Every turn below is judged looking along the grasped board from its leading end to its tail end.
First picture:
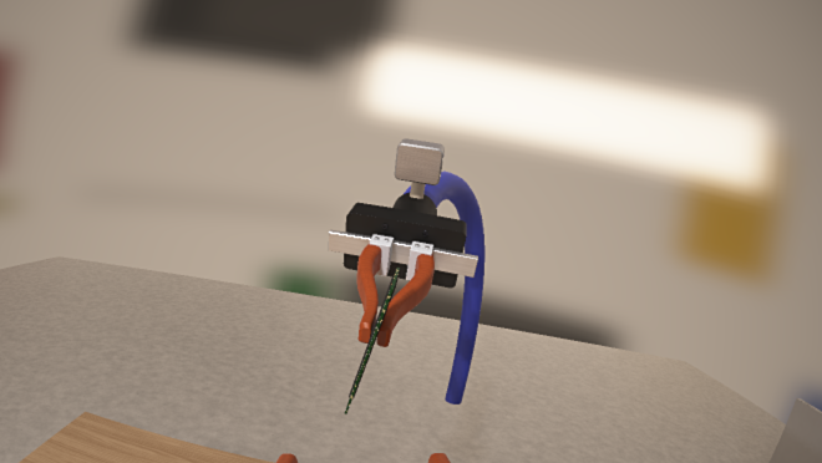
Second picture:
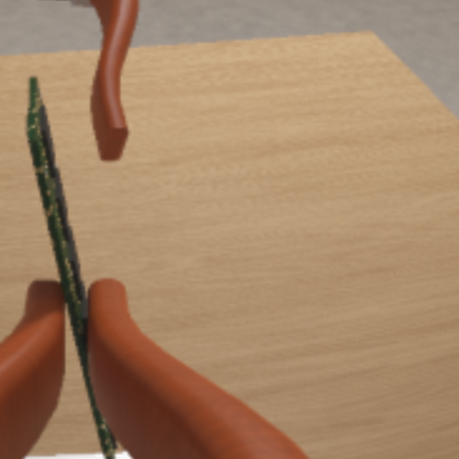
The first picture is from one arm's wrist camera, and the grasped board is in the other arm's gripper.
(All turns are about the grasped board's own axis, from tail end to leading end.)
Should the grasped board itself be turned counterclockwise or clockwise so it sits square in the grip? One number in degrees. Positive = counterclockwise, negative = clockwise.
11
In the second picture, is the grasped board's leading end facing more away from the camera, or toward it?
away
